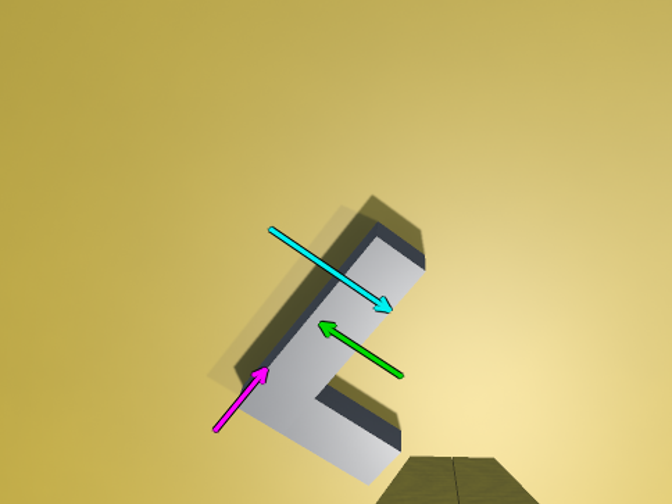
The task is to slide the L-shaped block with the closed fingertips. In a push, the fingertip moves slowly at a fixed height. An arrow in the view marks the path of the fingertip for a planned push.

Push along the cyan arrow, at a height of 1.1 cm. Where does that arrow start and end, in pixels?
From (271, 229) to (388, 309)

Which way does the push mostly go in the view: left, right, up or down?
right

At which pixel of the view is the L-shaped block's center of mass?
(333, 365)

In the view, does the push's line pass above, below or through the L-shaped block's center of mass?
Above it

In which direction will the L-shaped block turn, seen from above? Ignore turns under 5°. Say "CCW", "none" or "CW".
CW
